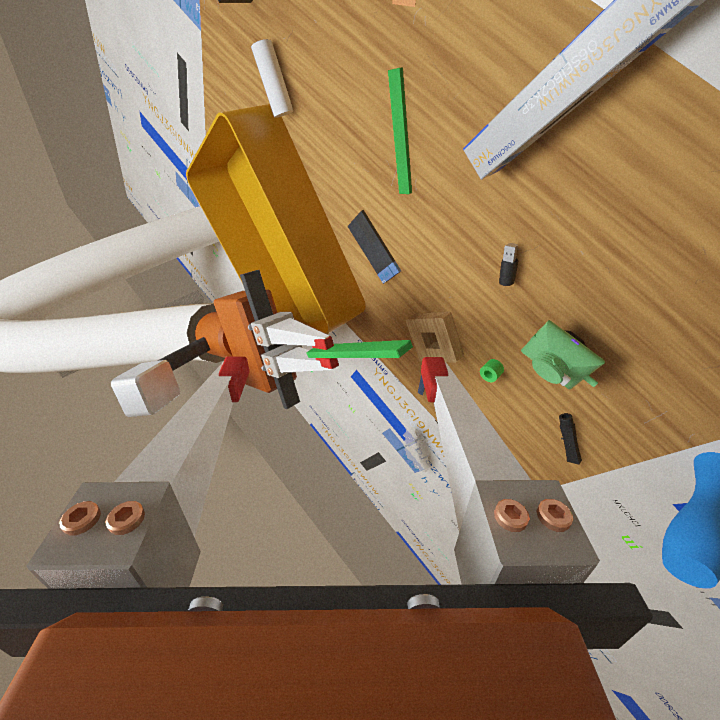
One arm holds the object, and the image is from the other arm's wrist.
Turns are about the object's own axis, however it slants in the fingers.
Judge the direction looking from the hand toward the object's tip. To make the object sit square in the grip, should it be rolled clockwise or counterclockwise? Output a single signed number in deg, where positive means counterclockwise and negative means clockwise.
7
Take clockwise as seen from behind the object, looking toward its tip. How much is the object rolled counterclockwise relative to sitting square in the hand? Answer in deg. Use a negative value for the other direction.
-7
